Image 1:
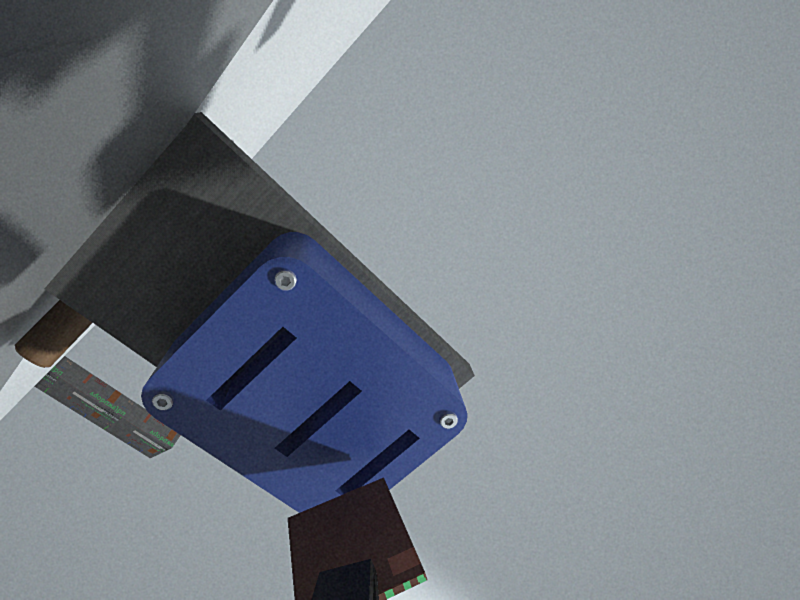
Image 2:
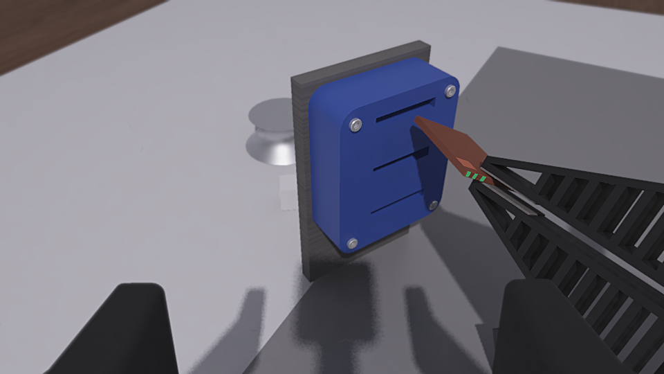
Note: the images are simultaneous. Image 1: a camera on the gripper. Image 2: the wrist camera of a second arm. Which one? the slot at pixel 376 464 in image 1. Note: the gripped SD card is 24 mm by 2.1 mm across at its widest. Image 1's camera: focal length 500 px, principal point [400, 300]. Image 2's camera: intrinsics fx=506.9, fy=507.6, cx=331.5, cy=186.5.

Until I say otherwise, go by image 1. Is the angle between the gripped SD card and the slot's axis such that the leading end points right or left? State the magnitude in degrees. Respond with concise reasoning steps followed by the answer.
Leading end at [337, 500]
20 mm back along its center line: [352, 558]
If it were straight, that would be at [335, 575]
The difference has a component of 17.3 px right
At about 5.03 px/mm, that's 17.3 / 5.03 = 3.4 mm
Its tail end leans asin(3.4 / 20) = 10° that way, so its leading end points left
=> 10° left
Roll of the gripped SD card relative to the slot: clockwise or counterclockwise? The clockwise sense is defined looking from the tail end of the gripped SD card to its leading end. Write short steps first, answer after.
Across its leading end, its midline runs from [288, 520] to [384, 480]
Matched to the slot, that would run from [303, 538] to [372, 462]
So it's rolled about 29° clockwise
=> clockwise
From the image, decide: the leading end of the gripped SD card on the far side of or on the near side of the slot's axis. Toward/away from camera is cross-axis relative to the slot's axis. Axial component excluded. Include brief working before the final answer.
Image 1: leading end at [337, 500], slot at [376, 464]
Image 2: leading end at [440, 127], slot at [406, 112]
Let g be the gap along the axis, d the offset away from image 1's camera, and s the offset to the right in image 1
s ≈ -9.8 mm
In image 1 it looks 7.0 mm out along the axis: 0.66 g + 0.75 d + 0.04 s = 7.0
In image 2 it looks -2.1 mm across the axis (down is positive): -1.0 d - 0.07 s = -2.1
Solving: g = 8.0 mm, d = 2.8 mm
=> far side
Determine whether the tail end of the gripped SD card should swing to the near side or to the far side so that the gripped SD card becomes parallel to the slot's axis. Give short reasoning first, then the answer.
Leading end at [337, 500]
20 mm back along its center line: [352, 558]
If it were straight, that would be at [335, 575]
The difference has a component of 12.8 px to the near side
At about 3.55 px/mm, that's 12.8 / 3.55 = 3.6 mm
Its tail end leans asin(3.6 / 20) = 10° that way, so its leading end points to the far side
=> far side
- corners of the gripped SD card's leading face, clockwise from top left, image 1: [287, 517], [383, 476], [386, 483], [290, 524]
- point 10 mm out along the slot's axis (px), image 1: [379, 494]
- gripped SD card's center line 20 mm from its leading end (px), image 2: [472, 159]
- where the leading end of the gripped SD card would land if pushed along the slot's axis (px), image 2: [425, 117]
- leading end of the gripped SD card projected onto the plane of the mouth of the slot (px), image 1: [338, 476]
